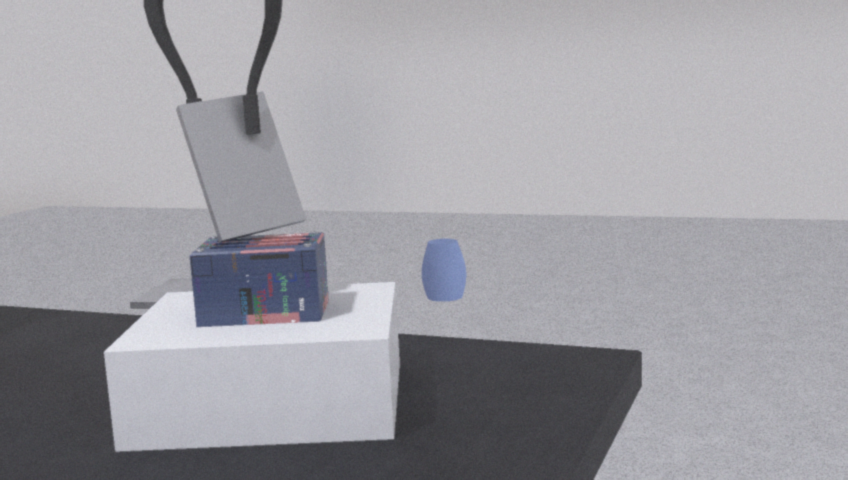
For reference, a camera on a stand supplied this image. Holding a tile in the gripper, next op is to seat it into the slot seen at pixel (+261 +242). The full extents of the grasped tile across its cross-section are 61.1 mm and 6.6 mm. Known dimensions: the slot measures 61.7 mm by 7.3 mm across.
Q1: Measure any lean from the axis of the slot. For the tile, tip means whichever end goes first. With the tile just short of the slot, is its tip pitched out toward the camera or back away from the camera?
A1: Out toward the camera
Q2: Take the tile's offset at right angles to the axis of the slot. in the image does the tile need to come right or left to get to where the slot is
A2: left
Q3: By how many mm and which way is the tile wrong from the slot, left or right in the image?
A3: 1.8 mm right
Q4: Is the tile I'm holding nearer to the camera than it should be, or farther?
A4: It's farther than it should be.
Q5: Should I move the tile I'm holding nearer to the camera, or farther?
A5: I should move it nearer.
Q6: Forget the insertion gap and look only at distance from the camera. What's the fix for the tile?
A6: Move it toward the camera.
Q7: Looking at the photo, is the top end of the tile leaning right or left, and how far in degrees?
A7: Left, 13°
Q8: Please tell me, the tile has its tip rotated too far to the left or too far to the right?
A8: Too far to the right.
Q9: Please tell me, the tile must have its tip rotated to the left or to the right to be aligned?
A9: To the left.
